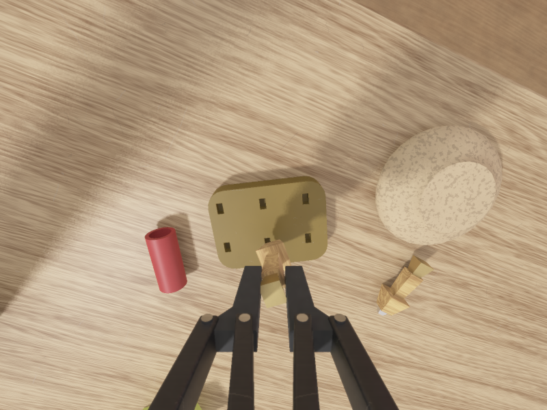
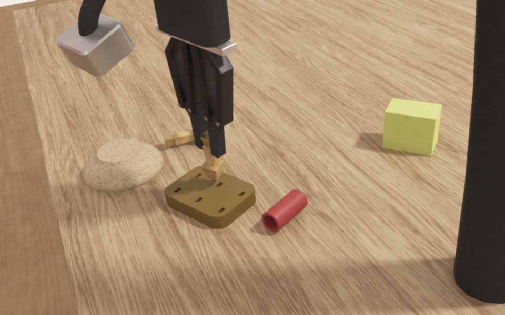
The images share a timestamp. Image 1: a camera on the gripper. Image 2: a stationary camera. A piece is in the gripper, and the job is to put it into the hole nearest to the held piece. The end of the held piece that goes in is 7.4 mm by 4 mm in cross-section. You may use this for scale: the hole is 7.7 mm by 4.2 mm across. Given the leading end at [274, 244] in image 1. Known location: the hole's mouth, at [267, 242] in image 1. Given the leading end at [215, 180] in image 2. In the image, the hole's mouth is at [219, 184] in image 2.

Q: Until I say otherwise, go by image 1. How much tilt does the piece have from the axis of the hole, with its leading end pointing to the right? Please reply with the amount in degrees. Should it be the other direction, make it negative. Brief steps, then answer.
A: Leading end at [274, 244]
50 mm back along its center line: [273, 286]
If it were straight, that would be at [278, 290]
The difference has a component of 5.3 px to the left
At about 1.88 px/mm, that's 5.3 / 1.88 = 2.8 mm
Its rear end leans asin(2.8 / 50) = 3° that way, so its leading end points to the right
=> 3
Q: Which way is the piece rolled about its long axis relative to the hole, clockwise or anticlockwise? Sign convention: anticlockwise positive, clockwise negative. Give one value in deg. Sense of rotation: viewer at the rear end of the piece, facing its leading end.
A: 13
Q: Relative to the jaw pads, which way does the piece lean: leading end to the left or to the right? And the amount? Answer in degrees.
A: 1° right
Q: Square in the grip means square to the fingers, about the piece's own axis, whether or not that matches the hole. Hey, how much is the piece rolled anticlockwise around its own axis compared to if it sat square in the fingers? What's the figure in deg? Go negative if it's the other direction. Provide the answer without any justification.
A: 19
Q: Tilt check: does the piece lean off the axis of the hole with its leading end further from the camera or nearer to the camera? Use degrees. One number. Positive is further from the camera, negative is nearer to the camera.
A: 3
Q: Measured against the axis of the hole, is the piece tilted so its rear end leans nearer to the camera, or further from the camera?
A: nearer
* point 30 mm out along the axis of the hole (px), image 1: [268, 266]
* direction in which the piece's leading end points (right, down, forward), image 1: [0.02, -0.29, 0.96]
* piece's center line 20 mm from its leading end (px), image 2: [213, 164]
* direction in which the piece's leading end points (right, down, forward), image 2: [0.07, 0.79, 0.61]
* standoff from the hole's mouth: 3.2 mm
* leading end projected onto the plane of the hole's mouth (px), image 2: [215, 182]
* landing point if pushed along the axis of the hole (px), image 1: [274, 242]
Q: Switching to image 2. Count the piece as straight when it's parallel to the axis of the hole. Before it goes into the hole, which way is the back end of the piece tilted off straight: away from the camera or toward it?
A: The back end is tilted 5° toward the camera.
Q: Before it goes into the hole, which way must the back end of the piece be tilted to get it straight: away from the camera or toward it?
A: The back end must be tilted 5° away from the camera.
